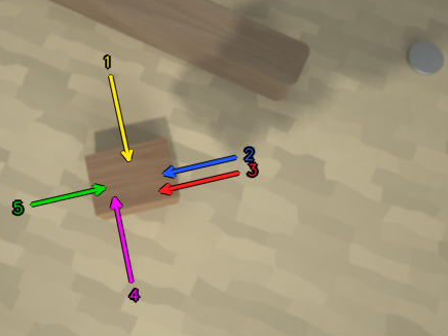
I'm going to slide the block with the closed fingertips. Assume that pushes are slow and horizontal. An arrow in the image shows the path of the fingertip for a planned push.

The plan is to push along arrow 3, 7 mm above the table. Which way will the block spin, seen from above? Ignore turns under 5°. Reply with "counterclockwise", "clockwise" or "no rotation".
clockwise
